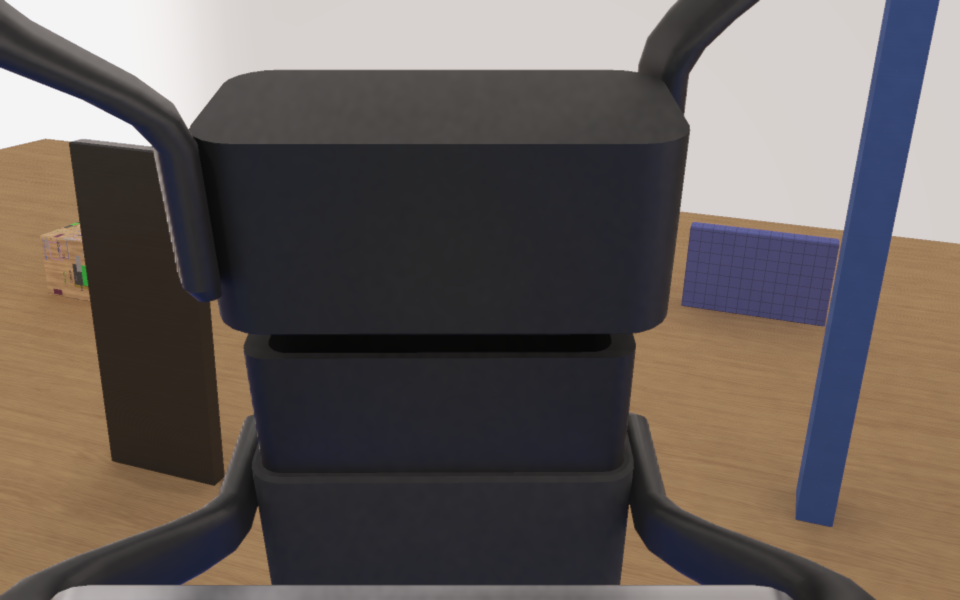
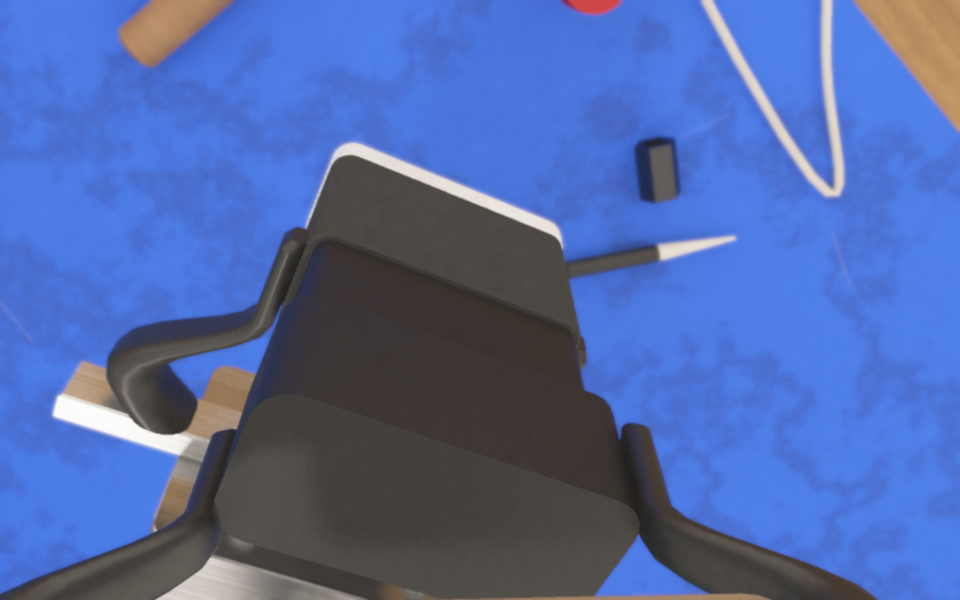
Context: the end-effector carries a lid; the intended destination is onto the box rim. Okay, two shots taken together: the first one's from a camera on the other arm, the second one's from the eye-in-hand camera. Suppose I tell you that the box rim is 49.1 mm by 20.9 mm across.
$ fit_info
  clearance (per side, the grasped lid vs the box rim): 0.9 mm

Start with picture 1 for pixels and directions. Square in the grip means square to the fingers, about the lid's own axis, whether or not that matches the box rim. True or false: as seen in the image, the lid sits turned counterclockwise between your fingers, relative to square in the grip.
False
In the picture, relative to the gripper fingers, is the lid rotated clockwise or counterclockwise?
It's rotated clockwise.
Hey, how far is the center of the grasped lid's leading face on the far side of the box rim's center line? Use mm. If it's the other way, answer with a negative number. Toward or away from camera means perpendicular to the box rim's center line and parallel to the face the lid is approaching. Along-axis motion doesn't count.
0.6
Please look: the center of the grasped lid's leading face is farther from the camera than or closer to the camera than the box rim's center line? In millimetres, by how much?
farther, 0.6 mm
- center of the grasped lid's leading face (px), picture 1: (445, 280)
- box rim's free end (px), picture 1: (441, 313)
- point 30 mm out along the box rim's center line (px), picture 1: (436, 91)
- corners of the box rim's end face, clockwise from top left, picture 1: (271, 275), (616, 274), (639, 357), (238, 359)
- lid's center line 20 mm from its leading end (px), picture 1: (443, 133)
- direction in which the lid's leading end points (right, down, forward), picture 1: [0.00, 0.86, 0.51]
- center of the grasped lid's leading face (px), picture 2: (433, 411)
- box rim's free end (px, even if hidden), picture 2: (428, 394)
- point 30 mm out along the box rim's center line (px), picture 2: (422, 531)
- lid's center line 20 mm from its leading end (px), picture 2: (430, 501)
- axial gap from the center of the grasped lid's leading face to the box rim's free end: 4.7 mm
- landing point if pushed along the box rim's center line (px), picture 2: (433, 392)
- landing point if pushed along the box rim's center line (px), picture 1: (446, 311)
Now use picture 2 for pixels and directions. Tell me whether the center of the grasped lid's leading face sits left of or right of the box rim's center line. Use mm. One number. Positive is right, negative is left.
0.8
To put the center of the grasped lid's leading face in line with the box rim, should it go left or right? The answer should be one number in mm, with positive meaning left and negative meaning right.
0.8
